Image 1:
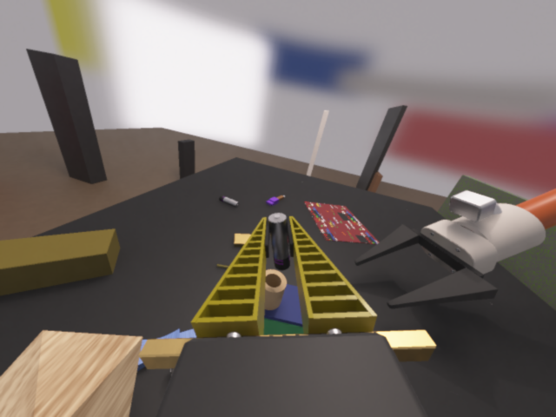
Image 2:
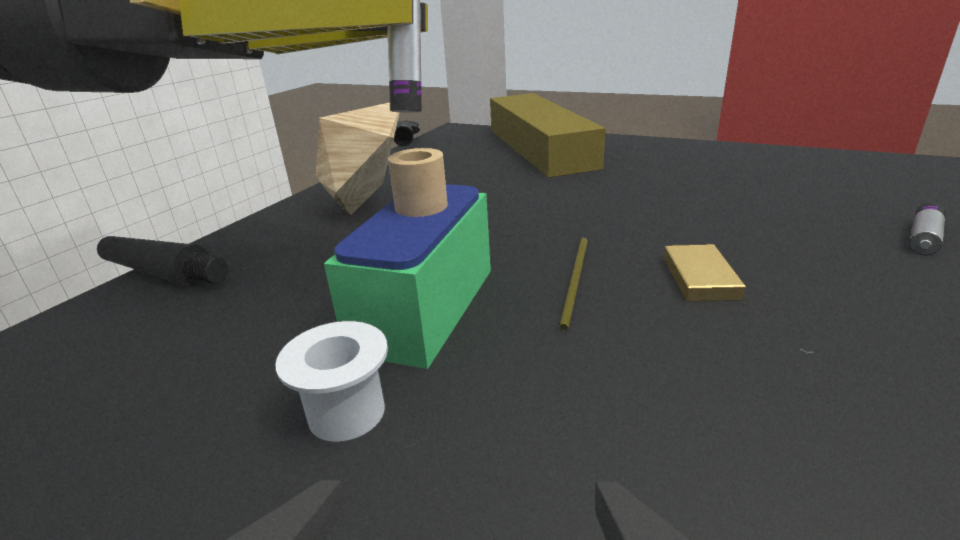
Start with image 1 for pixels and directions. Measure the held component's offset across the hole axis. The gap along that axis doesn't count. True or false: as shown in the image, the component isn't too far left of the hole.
True
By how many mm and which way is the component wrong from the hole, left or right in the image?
4.4 mm right
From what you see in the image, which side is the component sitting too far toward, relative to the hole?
The right
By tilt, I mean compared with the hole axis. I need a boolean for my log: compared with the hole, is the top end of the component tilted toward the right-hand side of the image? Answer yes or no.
no
